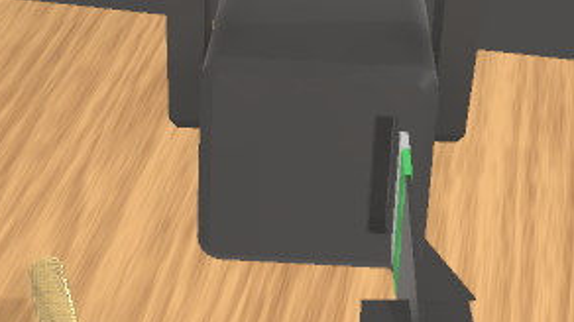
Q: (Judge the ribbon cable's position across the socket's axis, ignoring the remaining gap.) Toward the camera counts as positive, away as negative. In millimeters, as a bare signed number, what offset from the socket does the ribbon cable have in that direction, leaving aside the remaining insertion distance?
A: 4.4
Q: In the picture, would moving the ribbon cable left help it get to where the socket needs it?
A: Yes
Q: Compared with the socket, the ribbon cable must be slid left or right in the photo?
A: Left
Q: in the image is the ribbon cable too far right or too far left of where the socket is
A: too far right
